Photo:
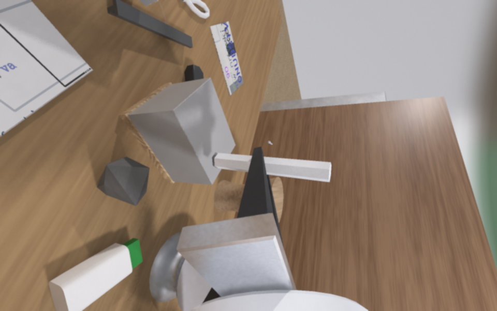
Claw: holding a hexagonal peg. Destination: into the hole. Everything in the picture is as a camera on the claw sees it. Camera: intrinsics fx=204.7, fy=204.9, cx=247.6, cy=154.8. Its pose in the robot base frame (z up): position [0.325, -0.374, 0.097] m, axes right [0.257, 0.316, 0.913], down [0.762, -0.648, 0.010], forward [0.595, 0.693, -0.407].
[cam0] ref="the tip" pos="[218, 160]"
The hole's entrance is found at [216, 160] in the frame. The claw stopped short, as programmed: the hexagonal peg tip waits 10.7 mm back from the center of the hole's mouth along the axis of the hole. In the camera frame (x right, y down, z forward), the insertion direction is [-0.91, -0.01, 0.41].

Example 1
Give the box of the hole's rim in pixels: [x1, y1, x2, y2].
[212, 152, 220, 167]
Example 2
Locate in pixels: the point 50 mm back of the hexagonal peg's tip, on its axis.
[281, 167]
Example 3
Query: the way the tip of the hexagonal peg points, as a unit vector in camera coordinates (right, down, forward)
[-0.89, -0.07, 0.45]
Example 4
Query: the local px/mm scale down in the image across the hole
1.2
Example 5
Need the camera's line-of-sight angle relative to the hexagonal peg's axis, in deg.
56°
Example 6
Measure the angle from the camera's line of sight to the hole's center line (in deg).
57°
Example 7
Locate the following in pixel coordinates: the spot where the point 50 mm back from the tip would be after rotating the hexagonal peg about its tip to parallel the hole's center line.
[282, 162]
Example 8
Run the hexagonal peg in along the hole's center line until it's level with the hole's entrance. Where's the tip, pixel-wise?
[206, 160]
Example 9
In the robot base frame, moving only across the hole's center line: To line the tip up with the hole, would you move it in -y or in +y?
+y
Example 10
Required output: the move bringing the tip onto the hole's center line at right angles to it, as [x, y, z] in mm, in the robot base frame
[8.9, 10.4, 0.0]
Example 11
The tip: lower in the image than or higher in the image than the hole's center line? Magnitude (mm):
lower, 0.5 mm
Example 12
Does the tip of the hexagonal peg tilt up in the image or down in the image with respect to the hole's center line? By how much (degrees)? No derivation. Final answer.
up, 4°
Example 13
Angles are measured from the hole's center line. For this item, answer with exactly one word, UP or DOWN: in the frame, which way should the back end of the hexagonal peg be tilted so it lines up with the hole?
UP
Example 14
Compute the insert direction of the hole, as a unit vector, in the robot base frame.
[0.00, 0.00, -1.00]
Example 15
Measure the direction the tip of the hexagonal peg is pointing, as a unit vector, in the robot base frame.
[-0.02, 0.07, -1.00]
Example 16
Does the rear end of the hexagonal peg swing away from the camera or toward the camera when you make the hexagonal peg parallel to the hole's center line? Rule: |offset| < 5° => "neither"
neither
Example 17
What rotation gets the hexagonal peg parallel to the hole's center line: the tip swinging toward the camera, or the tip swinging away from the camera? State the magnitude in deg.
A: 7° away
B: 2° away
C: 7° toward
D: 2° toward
D
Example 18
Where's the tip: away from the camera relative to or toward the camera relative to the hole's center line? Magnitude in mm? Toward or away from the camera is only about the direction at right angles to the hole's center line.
toward, 13.7 mm
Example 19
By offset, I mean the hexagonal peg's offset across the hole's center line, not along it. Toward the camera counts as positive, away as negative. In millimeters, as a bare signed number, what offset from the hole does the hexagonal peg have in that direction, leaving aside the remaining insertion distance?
13.7
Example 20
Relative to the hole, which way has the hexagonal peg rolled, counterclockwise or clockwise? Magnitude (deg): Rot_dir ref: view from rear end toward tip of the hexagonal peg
Hard to tell from this view: somewhere between 16° clockwise and 14° counterclockwise. A closer look or another angle would help.
